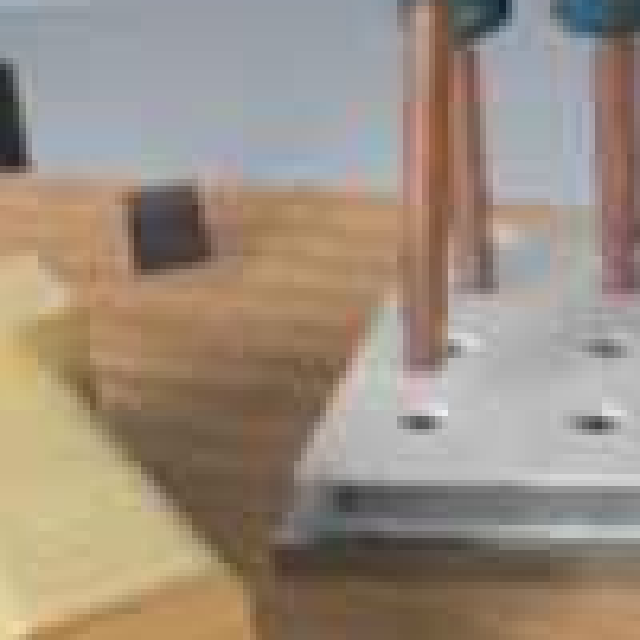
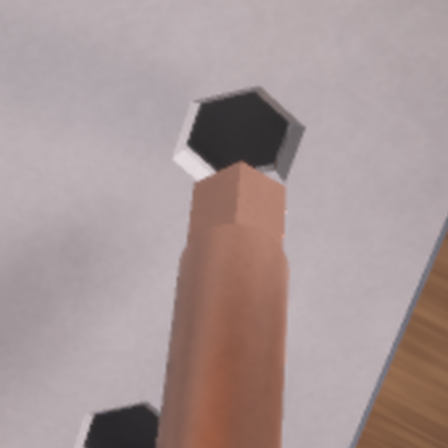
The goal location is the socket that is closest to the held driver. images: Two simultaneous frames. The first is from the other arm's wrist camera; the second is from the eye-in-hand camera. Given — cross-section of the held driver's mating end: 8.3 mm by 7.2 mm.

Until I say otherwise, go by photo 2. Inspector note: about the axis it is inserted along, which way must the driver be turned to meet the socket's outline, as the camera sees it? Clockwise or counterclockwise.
clockwise
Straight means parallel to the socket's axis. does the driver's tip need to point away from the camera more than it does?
no
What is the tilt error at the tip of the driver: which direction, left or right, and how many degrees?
Right, 6°
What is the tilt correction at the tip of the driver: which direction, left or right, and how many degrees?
Left, 6°
